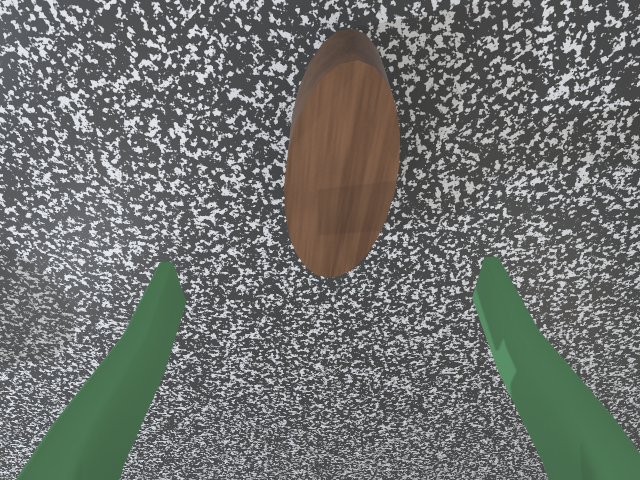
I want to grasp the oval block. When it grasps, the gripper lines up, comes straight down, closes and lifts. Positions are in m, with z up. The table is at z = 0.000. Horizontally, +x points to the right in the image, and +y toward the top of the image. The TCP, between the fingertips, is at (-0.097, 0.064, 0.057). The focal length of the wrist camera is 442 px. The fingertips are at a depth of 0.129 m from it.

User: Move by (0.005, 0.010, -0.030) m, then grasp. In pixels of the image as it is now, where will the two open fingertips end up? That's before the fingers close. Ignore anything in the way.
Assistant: (210, 196) and (474, 191)

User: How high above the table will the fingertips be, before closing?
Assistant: 0.026 m

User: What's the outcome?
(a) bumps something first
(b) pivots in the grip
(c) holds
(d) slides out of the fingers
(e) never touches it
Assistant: c

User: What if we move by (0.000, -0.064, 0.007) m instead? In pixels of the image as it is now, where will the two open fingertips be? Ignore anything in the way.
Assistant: (210, 416) and (443, 413)

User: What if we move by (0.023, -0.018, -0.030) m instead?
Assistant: (270, 259) and (506, 256)
